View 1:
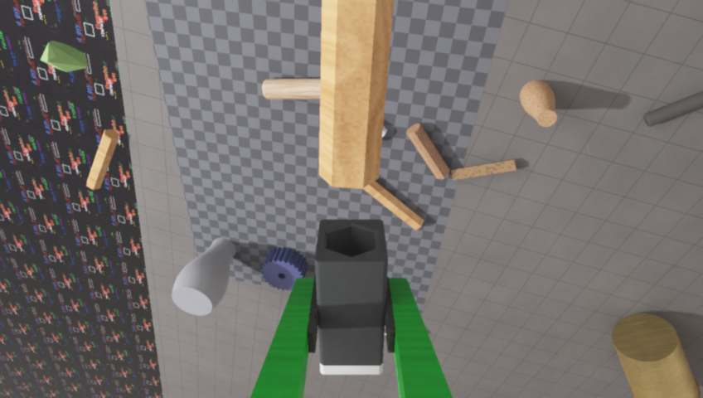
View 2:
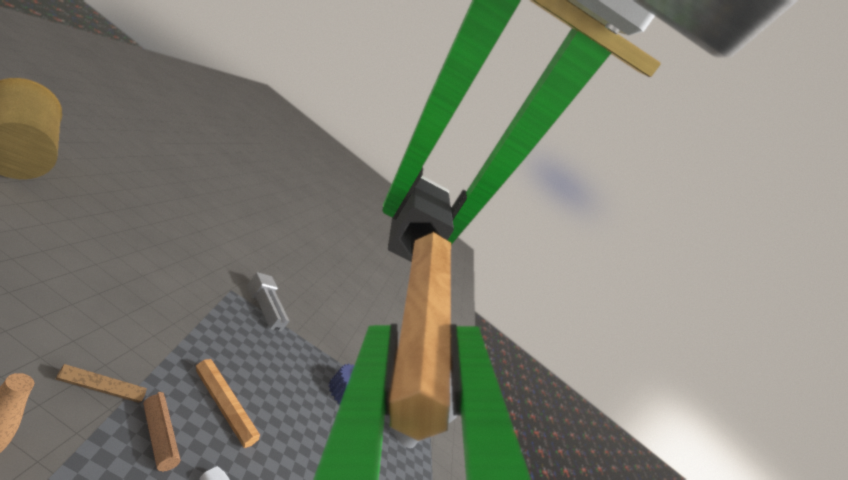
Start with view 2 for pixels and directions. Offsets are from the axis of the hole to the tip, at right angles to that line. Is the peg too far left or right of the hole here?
right
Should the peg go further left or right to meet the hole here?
left
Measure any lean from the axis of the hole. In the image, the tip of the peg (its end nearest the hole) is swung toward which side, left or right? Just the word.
right
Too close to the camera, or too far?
Too close.
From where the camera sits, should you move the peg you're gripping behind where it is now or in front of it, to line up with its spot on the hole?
Behind
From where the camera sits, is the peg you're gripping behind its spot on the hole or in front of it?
In front
